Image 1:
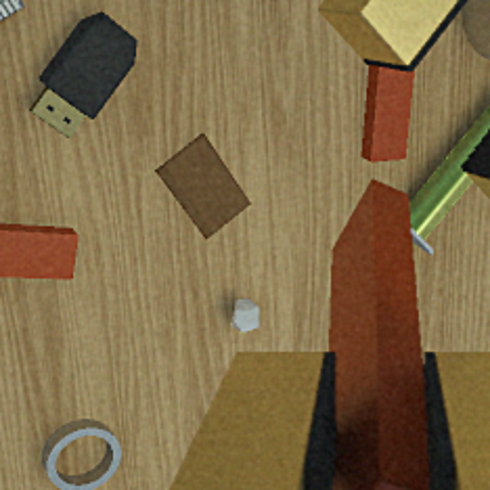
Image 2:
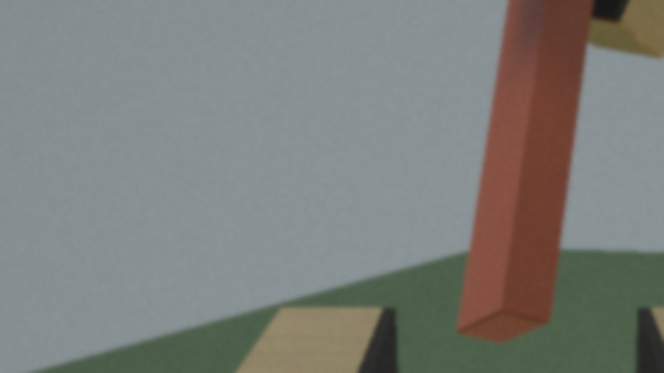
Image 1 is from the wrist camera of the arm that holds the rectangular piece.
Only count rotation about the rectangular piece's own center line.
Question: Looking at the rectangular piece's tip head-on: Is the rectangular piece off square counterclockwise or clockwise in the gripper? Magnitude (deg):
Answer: Counterclockwise, 27.2 degrees
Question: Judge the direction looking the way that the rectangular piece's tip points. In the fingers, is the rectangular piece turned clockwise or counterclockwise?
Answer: Clockwise
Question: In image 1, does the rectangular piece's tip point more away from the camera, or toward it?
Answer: Away
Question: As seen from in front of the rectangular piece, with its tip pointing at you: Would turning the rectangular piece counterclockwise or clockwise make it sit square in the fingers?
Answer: Clockwise
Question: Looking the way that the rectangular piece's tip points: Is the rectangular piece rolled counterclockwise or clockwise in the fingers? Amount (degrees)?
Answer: Clockwise, 27.2 degrees
